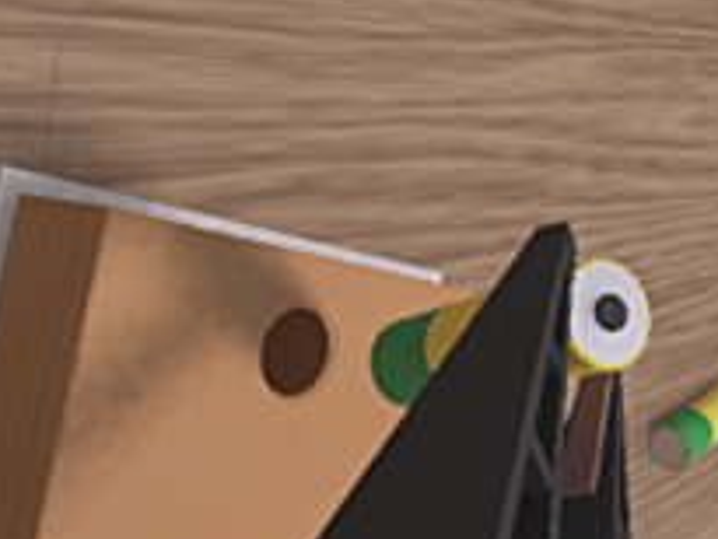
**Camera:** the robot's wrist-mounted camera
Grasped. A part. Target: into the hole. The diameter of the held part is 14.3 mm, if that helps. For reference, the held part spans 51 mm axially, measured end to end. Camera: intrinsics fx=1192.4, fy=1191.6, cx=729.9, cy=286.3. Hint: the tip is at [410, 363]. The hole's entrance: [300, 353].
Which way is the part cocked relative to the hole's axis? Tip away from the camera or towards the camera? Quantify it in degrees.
away, 23°

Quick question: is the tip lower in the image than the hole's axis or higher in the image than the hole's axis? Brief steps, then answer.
Tip at [410, 363], hole at [300, 353]
Gap along the axis ≈ 24.1 mm
Pushed straight in, it lands at [296, 341]
Its miss has a component of 10.5 px up in the image
Scale that way ≈ 6.08 px/mm
Offset = 10.5 / 6.08 = 1.7 mm
So: higher

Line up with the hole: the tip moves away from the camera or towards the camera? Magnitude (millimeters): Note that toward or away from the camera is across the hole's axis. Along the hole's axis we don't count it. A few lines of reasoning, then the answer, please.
Tip at [410, 363], hole at [300, 353]
Gap along the axis ≈ 24.1 mm
Pushed straight in, it lands at [296, 341]
Its miss has a component of 7.2 px towards the camera
Scale that way ≈ 4.44 px/mm
Offset = 7.2 / 4.44 = 1.6 mm
So: away, 1.6 mm

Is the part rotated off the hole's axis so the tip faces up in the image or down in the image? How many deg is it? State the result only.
down, 13°
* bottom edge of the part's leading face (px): [404, 408]
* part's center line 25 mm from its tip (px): [499, 341]
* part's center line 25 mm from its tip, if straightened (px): [542, 389]
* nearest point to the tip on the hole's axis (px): [414, 376]
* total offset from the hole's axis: 2.4 mm
